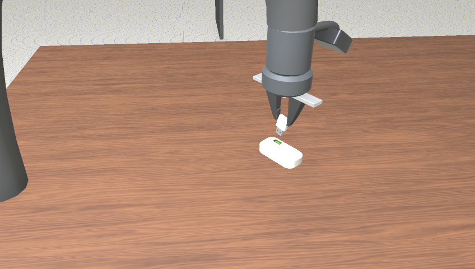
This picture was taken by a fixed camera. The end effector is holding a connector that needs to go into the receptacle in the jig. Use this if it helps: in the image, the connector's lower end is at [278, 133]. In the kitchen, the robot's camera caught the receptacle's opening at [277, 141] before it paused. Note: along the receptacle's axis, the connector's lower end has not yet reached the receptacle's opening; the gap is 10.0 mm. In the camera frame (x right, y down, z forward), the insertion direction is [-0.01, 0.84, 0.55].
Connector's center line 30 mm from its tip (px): [284, 118]
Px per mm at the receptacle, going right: 0.6
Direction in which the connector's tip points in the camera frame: [-0.20, 0.77, 0.61]
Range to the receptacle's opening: 64.5 cm
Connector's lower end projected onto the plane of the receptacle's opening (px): [278, 139]
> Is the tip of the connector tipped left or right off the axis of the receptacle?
Left
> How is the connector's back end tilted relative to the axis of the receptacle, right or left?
Right
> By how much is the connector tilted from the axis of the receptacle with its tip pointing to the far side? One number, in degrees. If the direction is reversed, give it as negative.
+4
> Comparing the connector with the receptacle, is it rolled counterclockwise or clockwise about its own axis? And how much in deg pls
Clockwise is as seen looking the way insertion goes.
Can't tell exactly from this view: probably between 45° clockwise and 10° counterclockwise. A closer look or another angle would help.
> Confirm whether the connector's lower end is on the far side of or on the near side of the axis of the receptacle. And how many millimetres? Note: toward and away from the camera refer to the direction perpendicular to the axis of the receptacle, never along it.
Unclear from this view: probably between 3.0 mm to the far side and 15.0 mm to the far side. A closer look or another angle would help.
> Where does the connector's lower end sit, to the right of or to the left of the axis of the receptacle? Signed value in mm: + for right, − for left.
+1.1
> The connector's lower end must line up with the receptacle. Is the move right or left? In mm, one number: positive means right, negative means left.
-1.1
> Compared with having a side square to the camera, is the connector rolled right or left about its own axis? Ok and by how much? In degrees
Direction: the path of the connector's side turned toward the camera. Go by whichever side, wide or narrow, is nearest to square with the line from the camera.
Can't tell exactly from this view: probably between 74° left and 19° left. I'd look again from closer, or from another side.
